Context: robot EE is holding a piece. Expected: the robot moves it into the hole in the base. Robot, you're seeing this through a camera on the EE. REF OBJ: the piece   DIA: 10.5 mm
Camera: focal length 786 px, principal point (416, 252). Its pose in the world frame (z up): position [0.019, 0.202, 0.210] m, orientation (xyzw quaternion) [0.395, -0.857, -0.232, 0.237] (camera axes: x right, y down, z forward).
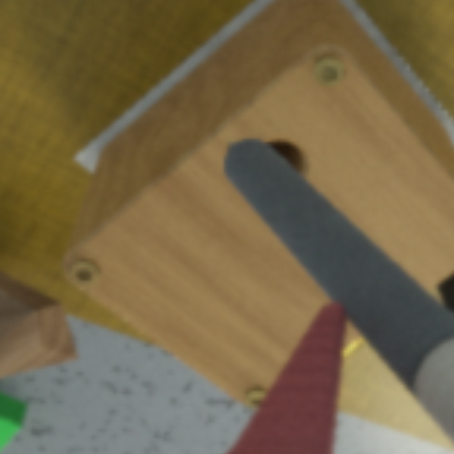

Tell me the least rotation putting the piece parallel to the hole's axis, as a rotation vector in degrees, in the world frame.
[-18, 6, 1]
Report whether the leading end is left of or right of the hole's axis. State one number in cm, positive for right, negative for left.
-1.02
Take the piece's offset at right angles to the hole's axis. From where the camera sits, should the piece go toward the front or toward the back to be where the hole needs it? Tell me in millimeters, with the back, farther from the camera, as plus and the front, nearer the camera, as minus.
+6.1 mm
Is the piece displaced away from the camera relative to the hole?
No
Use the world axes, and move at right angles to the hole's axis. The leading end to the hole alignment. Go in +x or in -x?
-x
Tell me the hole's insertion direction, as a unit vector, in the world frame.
[-0.07, 0.00, -1.00]
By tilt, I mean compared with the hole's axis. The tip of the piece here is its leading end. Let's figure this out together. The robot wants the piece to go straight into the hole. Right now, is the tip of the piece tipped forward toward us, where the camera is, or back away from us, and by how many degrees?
Back away from us, 8 degrees.
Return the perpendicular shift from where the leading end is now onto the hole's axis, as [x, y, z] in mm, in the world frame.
[-11.3, -3.5, 0.8]
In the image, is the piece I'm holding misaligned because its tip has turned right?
No
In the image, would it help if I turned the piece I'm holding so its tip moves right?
Yes
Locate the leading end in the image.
(230, 143)
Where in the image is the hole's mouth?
(279, 165)
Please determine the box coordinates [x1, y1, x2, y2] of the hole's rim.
[253, 141, 304, 187]
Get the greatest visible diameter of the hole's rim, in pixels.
52 px
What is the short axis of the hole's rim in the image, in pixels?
45 px
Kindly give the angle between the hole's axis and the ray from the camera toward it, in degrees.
27°
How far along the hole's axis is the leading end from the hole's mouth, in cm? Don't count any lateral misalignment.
0.22 cm
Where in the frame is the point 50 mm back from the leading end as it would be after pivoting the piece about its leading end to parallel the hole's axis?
(225, 278)
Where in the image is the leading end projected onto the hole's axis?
(279, 169)
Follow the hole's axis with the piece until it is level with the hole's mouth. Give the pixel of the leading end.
(230, 139)
